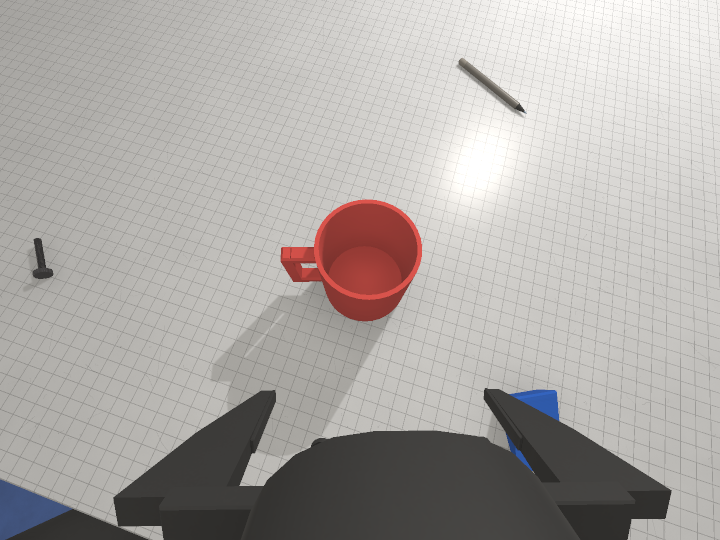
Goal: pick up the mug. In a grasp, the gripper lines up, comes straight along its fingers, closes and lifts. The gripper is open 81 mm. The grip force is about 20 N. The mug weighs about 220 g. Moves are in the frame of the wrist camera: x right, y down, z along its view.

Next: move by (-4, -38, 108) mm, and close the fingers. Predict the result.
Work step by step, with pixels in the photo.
Open fingertips: (308, 285) and (420, 284)
Their height above the table: 88 mm
Way in: clear.
The fingers overlap it by 4 mm from their tips.
They meet a corner or a slope.
That's too steep for friction to hold.
Answer: It slips out as the fingers close.

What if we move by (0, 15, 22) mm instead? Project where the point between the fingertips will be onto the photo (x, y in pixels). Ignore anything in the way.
(377, 408)

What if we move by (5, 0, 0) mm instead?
(394, 394)

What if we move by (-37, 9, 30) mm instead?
(299, 388)

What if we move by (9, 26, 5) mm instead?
(401, 454)
